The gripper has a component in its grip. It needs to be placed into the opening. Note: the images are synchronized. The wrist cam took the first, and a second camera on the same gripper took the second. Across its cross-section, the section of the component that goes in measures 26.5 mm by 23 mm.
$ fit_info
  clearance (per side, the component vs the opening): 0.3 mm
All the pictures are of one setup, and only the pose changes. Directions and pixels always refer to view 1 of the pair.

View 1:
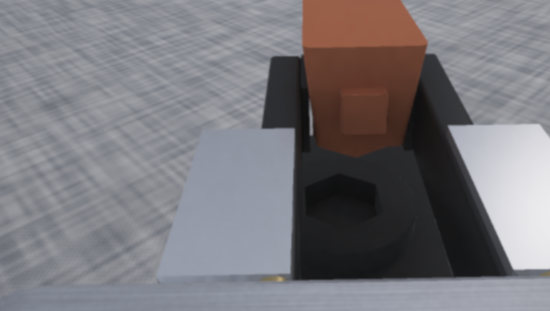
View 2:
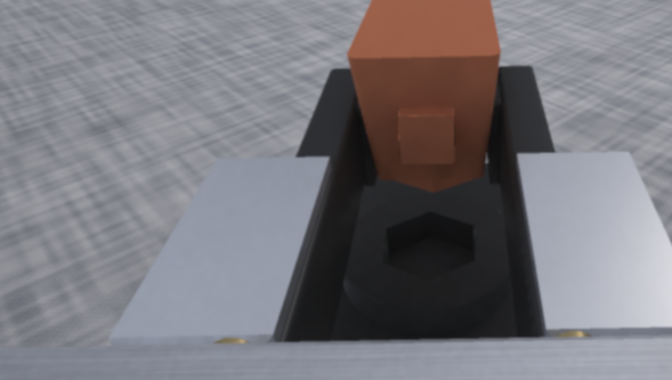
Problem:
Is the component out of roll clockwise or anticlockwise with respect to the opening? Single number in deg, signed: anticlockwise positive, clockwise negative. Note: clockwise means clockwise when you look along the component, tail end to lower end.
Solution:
-1
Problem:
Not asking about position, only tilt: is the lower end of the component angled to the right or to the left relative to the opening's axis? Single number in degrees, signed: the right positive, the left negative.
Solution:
0
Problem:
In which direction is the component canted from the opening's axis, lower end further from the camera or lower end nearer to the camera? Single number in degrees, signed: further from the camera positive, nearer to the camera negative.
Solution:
-2

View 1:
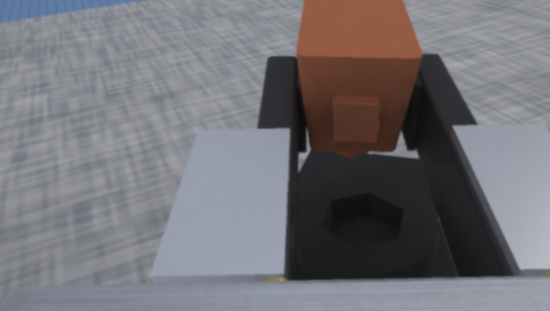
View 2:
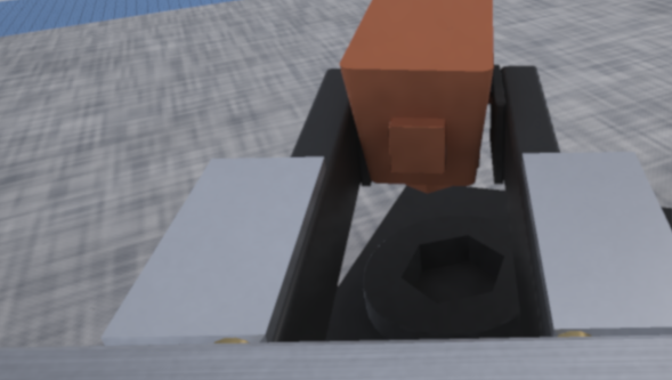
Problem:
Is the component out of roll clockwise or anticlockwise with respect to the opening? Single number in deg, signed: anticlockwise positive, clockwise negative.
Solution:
14
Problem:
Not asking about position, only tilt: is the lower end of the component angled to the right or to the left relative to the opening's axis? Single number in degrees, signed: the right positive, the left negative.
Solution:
-4
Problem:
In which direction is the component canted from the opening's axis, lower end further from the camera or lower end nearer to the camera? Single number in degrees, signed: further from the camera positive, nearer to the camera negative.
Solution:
4

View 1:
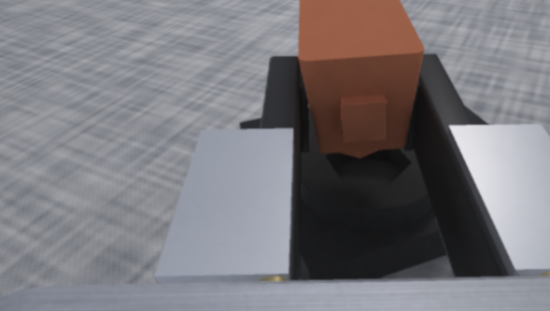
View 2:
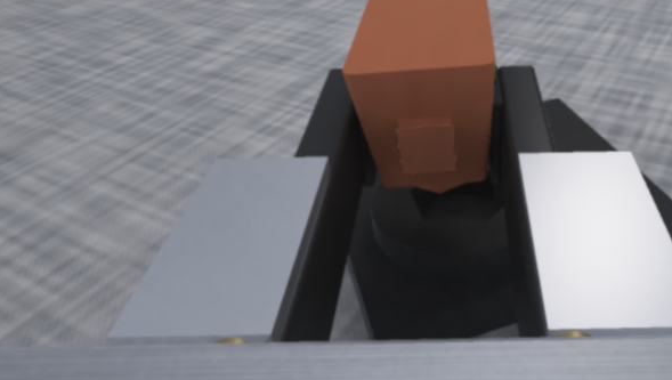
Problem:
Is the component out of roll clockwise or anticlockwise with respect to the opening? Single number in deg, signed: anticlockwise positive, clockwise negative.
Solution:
-20
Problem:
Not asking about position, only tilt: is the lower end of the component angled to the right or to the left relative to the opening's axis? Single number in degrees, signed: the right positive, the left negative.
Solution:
3

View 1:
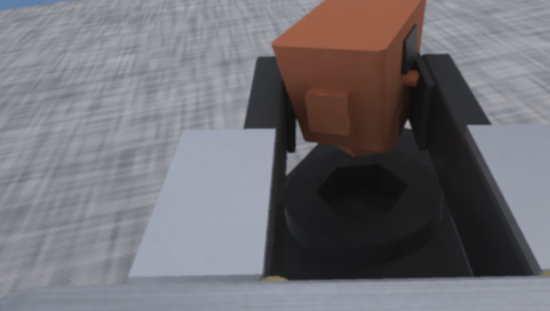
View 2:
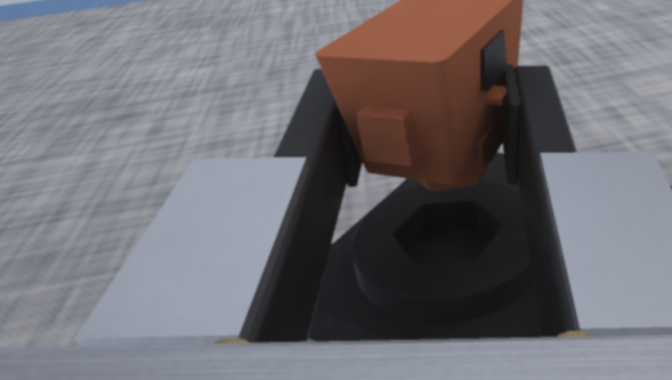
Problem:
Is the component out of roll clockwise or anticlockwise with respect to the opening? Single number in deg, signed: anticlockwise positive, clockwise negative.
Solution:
8
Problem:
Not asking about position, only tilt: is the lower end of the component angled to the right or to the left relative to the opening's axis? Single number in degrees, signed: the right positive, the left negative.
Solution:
0
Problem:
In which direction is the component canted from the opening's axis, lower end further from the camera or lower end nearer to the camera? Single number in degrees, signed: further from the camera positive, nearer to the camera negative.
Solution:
0
